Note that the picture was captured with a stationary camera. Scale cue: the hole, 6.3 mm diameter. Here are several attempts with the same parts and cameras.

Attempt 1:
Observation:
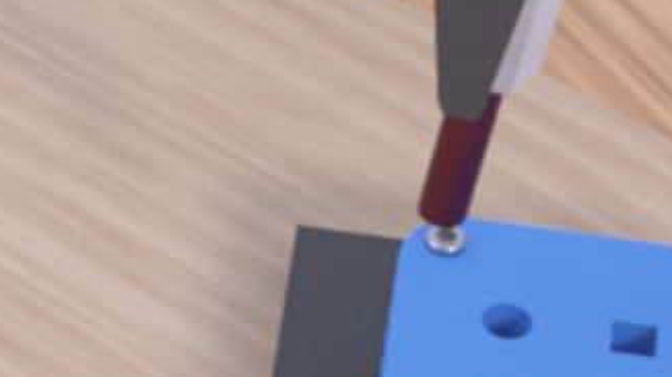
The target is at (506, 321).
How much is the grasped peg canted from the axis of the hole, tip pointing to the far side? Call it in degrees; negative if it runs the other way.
1
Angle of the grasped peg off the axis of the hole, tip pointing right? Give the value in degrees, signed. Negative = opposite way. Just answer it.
-5
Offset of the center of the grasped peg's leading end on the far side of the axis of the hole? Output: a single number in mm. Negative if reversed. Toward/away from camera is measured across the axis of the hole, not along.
-3.4
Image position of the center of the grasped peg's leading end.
(442, 210)

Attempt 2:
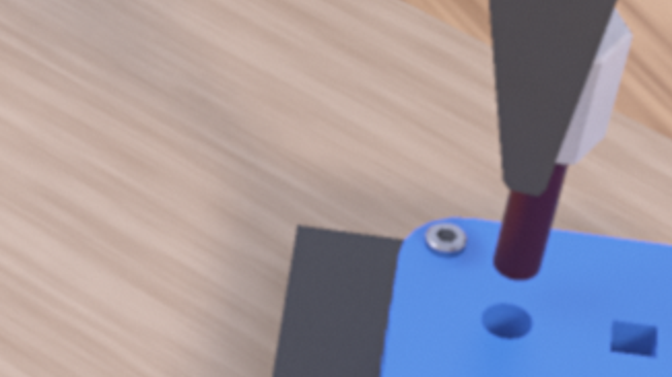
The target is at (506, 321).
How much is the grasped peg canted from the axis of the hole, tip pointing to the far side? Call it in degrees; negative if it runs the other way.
5
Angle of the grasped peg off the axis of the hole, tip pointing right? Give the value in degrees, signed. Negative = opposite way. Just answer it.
-2
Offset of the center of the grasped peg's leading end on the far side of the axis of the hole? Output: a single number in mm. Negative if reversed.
3.8
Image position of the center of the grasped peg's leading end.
(516, 262)

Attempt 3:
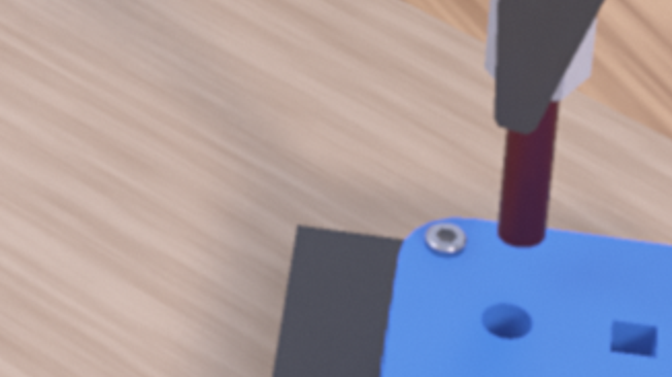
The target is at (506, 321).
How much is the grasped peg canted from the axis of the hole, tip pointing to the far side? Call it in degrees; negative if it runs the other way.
-4
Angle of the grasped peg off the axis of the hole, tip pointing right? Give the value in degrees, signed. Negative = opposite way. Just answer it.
4
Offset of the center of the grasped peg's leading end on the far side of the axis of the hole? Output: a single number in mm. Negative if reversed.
7.9
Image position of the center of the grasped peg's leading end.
(521, 233)

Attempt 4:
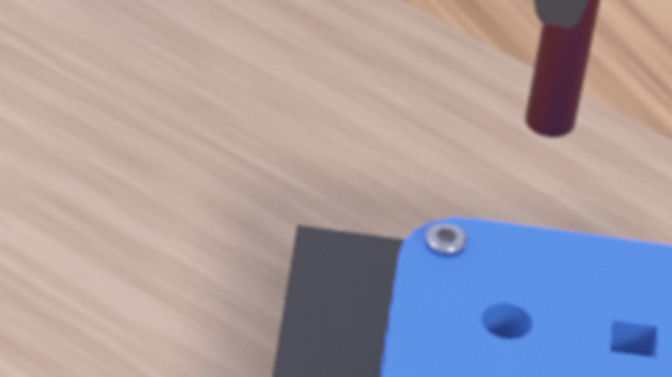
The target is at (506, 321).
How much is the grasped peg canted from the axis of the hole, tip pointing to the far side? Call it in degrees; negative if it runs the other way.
2
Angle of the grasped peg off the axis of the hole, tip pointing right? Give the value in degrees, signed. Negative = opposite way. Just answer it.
0
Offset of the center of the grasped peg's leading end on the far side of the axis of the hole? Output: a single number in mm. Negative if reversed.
6.6
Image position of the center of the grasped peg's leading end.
(550, 120)

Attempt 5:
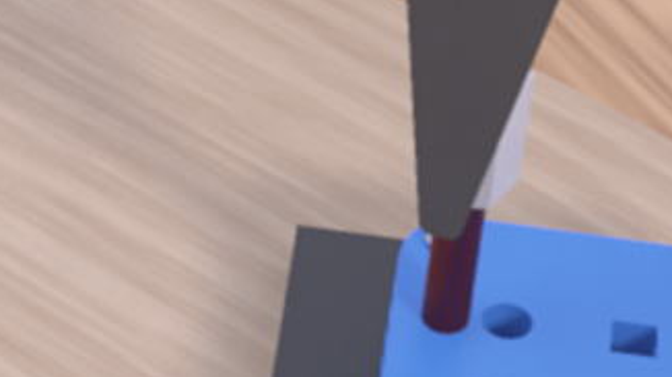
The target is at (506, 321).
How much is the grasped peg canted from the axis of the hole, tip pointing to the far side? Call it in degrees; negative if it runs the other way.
2
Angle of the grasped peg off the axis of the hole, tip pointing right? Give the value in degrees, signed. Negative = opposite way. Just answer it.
1
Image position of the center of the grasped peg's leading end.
(445, 316)

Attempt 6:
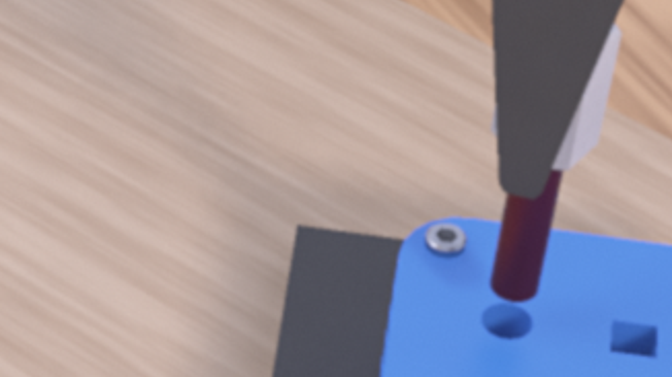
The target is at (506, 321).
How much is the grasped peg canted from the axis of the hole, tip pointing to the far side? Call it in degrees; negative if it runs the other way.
0
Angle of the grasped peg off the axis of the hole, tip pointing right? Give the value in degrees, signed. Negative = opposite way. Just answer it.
0
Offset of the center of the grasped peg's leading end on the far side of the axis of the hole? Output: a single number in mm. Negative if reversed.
0.0
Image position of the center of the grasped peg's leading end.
(514, 285)
